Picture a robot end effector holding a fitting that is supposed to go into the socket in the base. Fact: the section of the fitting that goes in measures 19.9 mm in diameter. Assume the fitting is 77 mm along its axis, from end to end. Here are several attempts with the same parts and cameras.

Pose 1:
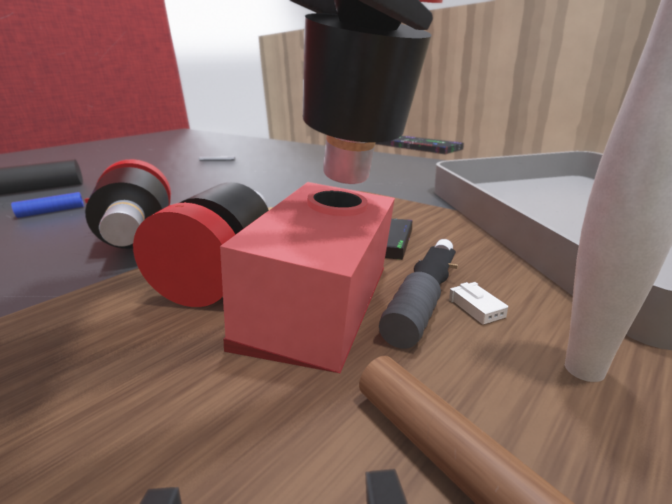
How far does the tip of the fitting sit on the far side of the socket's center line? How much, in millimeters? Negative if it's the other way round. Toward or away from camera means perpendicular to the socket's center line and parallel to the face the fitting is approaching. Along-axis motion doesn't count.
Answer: 0.7

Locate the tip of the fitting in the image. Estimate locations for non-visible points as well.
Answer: (345, 173)

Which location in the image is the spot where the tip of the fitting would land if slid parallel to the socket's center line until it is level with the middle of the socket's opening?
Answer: (343, 198)

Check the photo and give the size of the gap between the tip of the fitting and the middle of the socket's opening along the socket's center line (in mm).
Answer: 11.3

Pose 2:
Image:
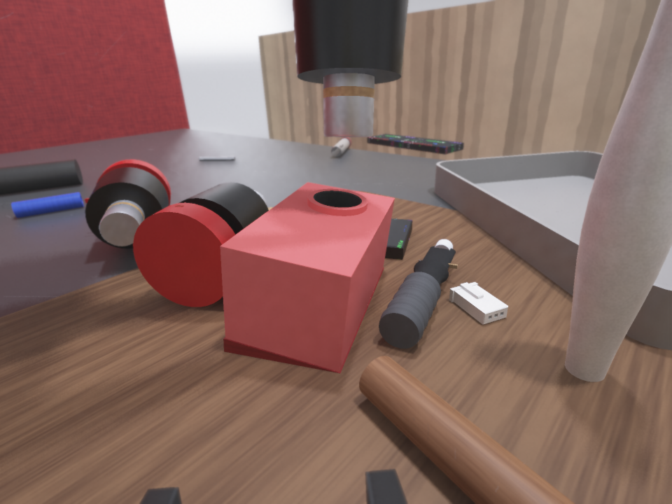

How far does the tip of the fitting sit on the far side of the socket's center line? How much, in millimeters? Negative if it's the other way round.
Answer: -1.3

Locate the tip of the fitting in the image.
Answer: (348, 136)

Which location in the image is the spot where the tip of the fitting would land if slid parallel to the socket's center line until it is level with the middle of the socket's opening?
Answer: (341, 200)

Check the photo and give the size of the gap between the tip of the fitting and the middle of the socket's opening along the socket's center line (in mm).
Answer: 27.1
